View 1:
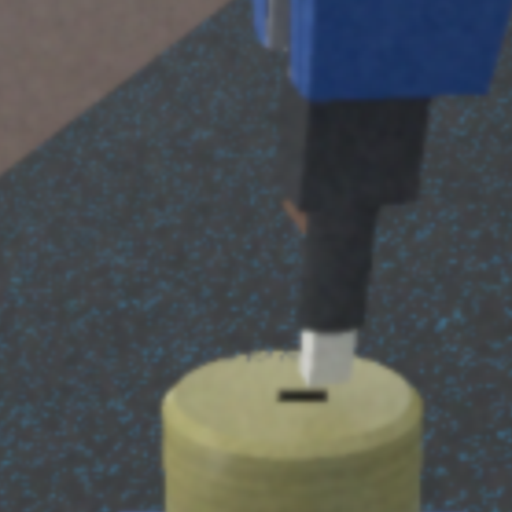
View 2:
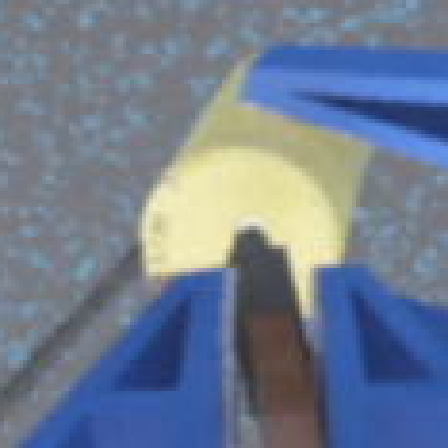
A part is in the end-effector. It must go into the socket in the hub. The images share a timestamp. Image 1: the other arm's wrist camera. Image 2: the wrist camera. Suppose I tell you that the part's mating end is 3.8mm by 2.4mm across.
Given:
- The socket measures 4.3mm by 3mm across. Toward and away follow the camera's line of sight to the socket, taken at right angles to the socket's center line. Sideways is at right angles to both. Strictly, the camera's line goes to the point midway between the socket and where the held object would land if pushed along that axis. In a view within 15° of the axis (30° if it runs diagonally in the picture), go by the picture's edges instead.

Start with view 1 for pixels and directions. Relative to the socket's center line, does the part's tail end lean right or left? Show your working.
Tip at (324, 377)
20 mm back along its center line: (347, 166)
If it were straight, that would be at (326, 147)
The difference has a component of 20.8 px right
At about 12.66 px/mm, that's 20.8 / 12.66 = 1.6 mm
Its tail end leans asin(1.6 / 20) = 5° that way, so its tip points left
Answer: right
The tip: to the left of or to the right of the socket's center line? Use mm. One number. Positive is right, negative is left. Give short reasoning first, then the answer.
Tip at (324, 377), socket at (302, 395)
Gap along the axis ≈ 1.9 mm
Pushed straight in, it lands at (324, 397)
Its miss has a component of 22.2 px right
Scale that way ≈ 11.68 px/mm
Offset = 22.2 / 11.68 = 1.9 mm
Answer: 1.9
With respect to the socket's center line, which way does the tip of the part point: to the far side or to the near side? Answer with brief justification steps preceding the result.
If it were straight, the part would be seen about 68° from end-on
It's seen about 56° from end-on
Its tail end leans 68 - 56 = 12° to the near side, so its tip points to the far side
Answer: far side
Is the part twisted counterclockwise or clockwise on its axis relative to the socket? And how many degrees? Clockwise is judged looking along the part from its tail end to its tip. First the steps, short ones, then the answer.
Across its tip, its midline runs from (303, 379) to (345, 374)
Matched to the socket, that would run from (302, 375) to (346, 378)
So it's rolled about 20° counterclockwise
Answer: counterclockwise, 20 degrees
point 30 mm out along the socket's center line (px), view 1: (302, 46)
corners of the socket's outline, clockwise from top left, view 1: (277, 388), (327, 388), (327, 402), (277, 402)
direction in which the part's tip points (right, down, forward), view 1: [-0.08, 0.85, 0.53]
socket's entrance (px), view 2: (245, 242)
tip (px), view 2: (250, 233)
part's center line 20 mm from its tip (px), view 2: (263, 303)
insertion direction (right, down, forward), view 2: [0.13, -0.23, 0.96]
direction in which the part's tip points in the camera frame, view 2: [-0.09, -0.20, 0.98]
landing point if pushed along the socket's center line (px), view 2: (252, 227)
